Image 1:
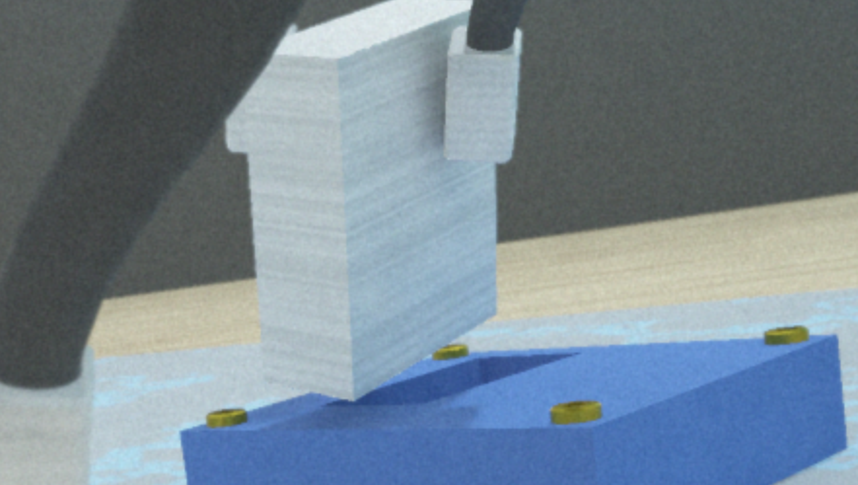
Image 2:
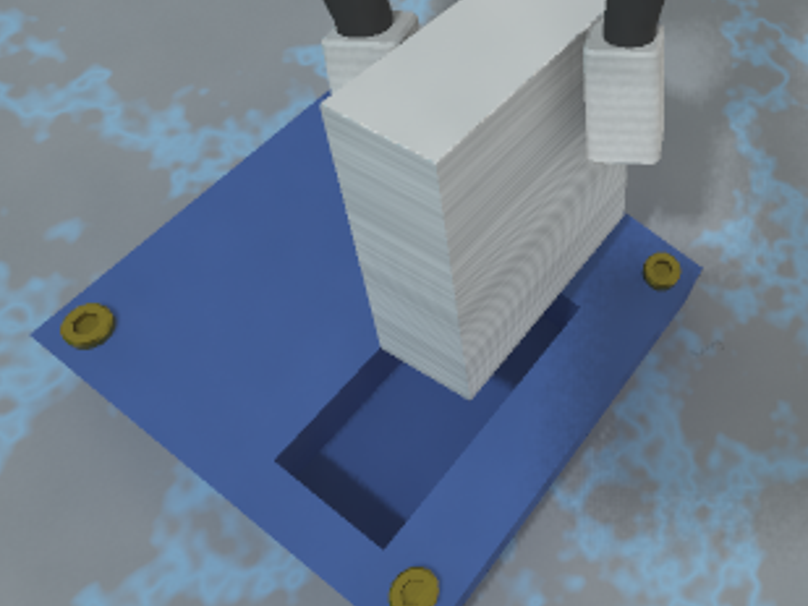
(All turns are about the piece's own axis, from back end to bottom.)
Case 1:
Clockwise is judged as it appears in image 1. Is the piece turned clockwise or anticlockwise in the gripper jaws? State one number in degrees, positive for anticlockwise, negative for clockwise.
-27
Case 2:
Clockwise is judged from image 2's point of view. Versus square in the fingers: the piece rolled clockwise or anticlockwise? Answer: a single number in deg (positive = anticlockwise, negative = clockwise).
-27
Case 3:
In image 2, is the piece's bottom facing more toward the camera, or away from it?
Away
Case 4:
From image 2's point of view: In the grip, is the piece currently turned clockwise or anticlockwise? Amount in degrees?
Clockwise, 27°
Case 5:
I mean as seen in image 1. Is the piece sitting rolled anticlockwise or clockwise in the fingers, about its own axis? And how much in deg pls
Clockwise, 27°
